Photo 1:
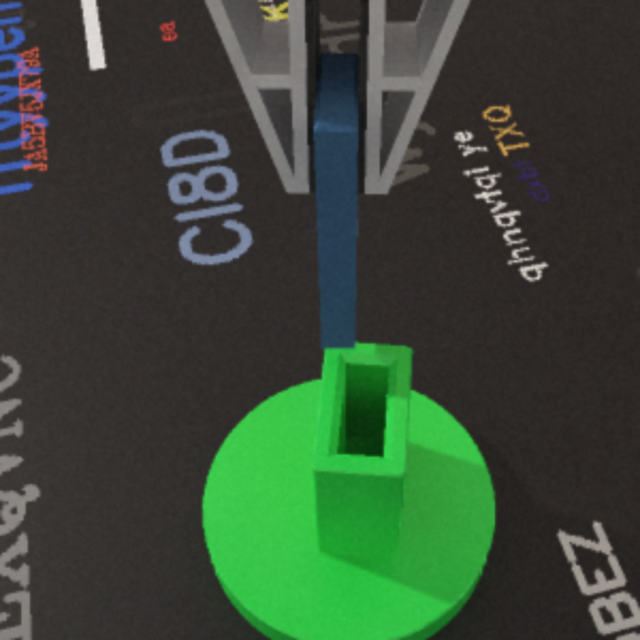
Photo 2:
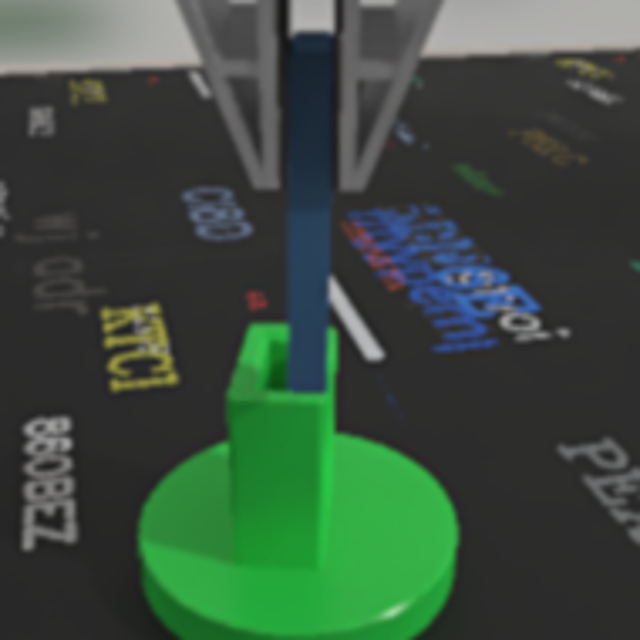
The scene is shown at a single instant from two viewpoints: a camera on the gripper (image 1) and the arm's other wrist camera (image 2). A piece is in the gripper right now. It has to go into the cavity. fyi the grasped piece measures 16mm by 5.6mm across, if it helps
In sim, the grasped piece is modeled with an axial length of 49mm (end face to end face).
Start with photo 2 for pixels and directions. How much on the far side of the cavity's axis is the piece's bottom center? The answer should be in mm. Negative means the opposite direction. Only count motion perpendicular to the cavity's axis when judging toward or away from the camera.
-14
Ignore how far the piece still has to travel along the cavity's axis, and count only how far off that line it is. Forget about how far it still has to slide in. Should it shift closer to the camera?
No
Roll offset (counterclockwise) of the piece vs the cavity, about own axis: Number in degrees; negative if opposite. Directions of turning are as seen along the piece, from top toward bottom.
4
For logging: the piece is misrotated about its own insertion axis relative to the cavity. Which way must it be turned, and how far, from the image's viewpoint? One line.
clockwise 4 degrees
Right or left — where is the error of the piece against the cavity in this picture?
Right
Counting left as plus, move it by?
4 mm
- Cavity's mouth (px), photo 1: (364, 404)
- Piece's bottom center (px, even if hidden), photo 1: (339, 313)
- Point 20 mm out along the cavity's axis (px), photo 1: (366, 334)
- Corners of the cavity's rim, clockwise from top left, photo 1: (346, 358), (390, 361), (384, 453), (336, 449)
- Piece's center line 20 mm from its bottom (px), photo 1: (338, 235)
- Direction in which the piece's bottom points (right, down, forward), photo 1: [-0.02, 0.62, 0.78]
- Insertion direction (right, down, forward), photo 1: [-0.02, 0.62, 0.78]
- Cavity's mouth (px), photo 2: (284, 359)
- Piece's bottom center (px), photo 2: (309, 368)
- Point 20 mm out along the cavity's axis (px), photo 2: (283, 249)
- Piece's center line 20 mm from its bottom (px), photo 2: (310, 245)
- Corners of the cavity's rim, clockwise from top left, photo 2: (268, 333), (312, 335), (302, 388), (253, 386)
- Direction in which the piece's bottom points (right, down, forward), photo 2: [-0.02, 0.90, 0.43]
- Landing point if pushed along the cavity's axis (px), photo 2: (309, 405)
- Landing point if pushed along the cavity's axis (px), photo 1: (339, 335)
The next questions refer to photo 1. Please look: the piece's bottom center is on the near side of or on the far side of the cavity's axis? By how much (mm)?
14 mm to the far side
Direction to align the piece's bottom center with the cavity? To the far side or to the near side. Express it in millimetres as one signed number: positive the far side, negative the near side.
-14
